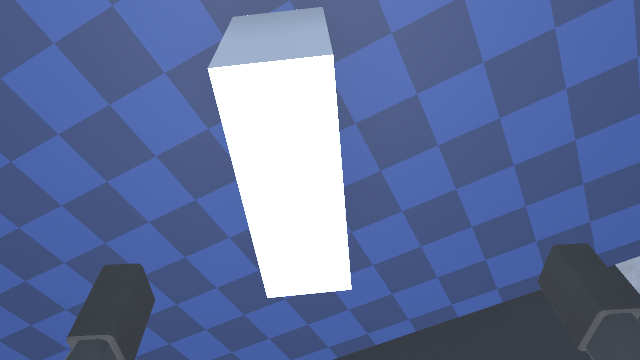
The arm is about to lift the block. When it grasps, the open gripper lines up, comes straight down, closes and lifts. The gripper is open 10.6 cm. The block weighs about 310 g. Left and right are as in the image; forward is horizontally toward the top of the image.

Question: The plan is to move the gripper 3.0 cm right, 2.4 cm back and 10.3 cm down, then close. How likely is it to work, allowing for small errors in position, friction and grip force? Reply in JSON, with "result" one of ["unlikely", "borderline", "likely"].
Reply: {"result": "unlikely"}

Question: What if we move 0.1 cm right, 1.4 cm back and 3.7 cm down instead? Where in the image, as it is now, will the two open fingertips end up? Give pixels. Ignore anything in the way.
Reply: (192, 228) and (486, 215)

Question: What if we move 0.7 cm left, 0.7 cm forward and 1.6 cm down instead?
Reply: (136, 222) and (500, 207)

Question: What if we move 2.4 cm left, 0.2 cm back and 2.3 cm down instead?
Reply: (95, 233) and (433, 219)

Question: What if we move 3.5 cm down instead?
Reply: (179, 201) and (494, 188)

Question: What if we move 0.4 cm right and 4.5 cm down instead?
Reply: (196, 183) and (493, 172)
